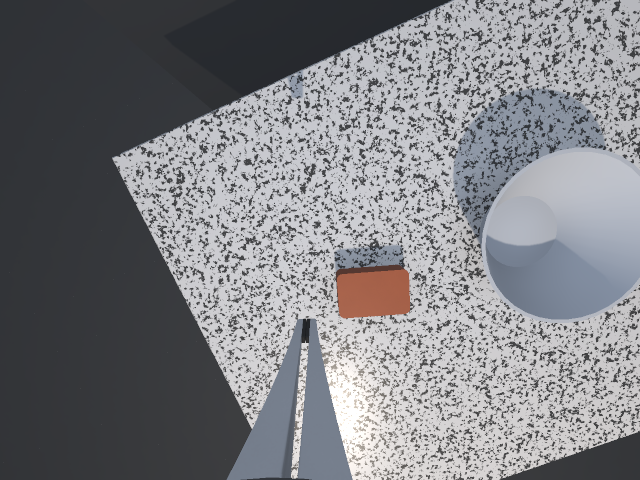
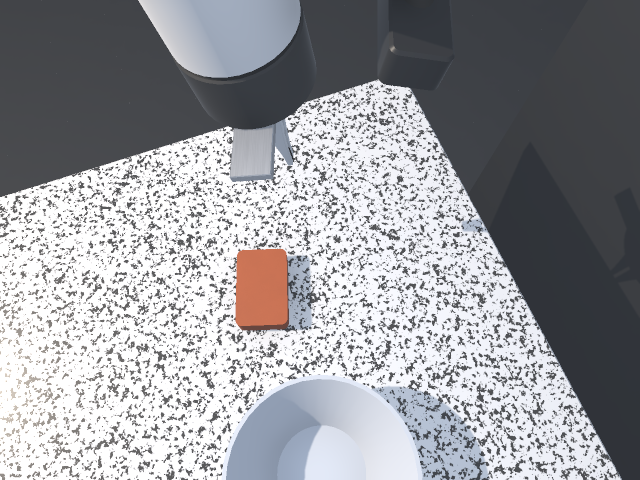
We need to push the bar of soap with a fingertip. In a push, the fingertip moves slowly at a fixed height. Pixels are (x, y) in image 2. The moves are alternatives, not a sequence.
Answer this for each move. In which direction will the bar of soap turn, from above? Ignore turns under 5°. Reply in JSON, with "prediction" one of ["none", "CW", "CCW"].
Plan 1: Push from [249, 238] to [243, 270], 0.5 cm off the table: {"prediction": "CCW"}
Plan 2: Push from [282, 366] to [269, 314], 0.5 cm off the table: {"prediction": "none"}
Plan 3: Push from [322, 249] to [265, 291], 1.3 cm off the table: {"prediction": "none"}
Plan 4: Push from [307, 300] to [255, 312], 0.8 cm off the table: {"prediction": "CW"}
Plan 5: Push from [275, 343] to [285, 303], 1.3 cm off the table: {"prediction": "CCW"}
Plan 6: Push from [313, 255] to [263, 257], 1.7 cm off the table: {"prediction": "CCW"}
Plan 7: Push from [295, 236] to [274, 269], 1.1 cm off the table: {"prediction": "none"}
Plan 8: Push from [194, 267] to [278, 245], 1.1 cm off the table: {"prediction": "CW"}
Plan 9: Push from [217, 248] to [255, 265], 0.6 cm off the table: {"prediction": "CW"}
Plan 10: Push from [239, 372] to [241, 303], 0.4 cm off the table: {"prediction": "CW"}
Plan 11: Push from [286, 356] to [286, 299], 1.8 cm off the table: {"prediction": "CCW"}
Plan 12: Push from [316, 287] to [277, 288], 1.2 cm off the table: {"prediction": "none"}
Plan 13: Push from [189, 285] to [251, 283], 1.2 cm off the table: {"prediction": "CW"}
